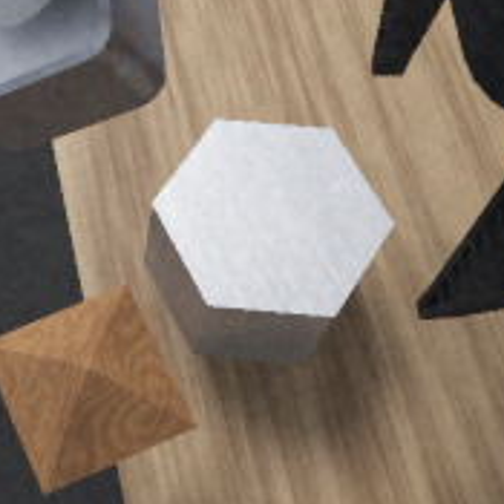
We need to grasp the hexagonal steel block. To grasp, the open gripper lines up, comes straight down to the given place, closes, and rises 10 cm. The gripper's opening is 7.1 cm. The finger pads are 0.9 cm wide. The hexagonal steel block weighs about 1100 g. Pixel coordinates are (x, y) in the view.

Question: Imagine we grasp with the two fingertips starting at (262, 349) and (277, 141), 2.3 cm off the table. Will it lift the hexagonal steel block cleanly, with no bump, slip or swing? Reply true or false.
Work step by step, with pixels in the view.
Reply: Way in: clear.
The fingers overlap it by 2.2 cm from their tips.
Width at the pads: 6.0 cm
Once gripped, the pads press on it head-on.
Weight: about 1100 g
Center of mass: (260, 244), 0.3 cm horizontally from the middle of where it's gripped
The pads can hold that.
Answer: true
